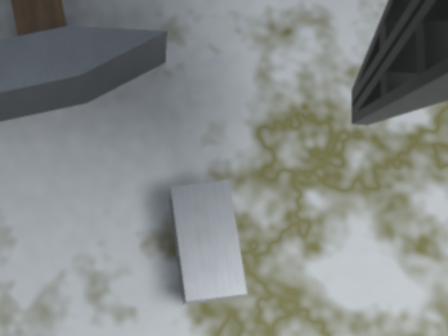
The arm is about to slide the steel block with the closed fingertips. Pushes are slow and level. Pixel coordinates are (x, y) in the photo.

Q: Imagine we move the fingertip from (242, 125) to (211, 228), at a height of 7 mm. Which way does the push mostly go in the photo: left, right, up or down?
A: down

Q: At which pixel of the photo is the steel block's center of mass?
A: (205, 243)

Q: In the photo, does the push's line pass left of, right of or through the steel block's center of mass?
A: Through it

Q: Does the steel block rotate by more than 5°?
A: No.
